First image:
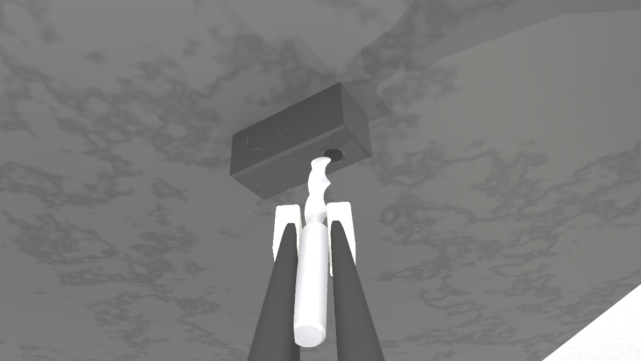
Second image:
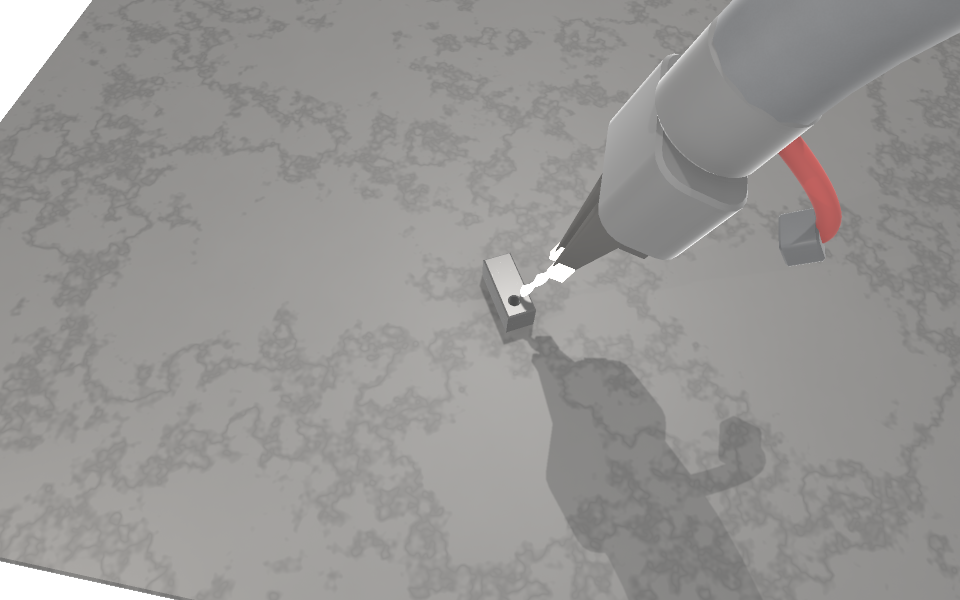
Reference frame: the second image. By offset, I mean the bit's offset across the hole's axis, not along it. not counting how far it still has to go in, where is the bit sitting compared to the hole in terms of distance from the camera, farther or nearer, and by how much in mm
farther, 5.2 mm
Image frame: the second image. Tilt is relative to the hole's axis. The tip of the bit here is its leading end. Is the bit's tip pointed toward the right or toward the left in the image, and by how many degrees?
Toward the left, 28.5°
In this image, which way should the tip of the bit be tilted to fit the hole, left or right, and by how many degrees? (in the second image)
Right, 28.5 degrees
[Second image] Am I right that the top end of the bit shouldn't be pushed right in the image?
Yes
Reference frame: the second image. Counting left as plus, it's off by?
-5.5 mm
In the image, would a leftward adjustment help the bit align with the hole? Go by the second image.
Yes
